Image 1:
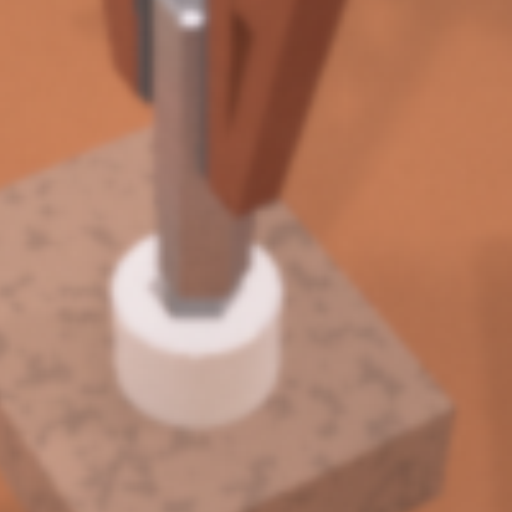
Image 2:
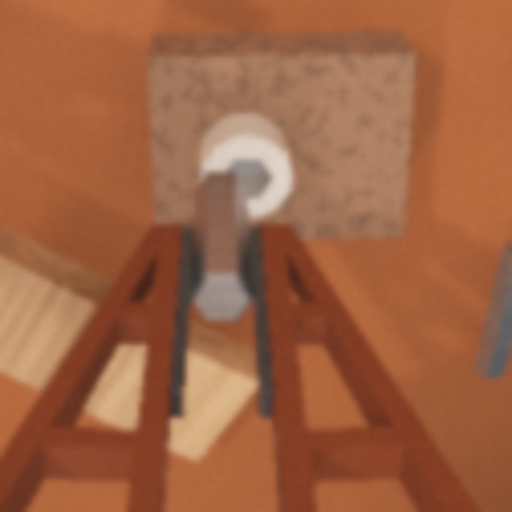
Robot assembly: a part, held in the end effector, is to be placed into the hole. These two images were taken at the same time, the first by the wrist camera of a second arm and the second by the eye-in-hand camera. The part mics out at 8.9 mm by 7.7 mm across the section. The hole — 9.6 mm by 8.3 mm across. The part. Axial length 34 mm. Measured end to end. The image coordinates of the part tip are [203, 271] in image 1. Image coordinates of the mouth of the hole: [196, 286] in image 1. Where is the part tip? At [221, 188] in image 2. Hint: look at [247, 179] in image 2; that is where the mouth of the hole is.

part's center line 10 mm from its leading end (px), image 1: [205, 196]
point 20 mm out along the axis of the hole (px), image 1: [194, 137]
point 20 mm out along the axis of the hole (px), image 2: [252, 232]
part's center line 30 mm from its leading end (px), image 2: [221, 284]
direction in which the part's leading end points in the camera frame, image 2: [0.00, -0.38, 0.92]
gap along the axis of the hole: 8 mm
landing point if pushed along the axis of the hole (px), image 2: [221, 169]
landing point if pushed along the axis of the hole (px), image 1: [204, 326]

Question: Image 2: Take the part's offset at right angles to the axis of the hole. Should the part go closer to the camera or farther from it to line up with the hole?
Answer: Farther

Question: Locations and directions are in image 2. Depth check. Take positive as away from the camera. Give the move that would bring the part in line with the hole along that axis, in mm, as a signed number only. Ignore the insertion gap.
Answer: +2

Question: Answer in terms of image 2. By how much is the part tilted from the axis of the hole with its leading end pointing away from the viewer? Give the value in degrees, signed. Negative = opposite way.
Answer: -1

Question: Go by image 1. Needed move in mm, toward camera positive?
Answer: -5 mm
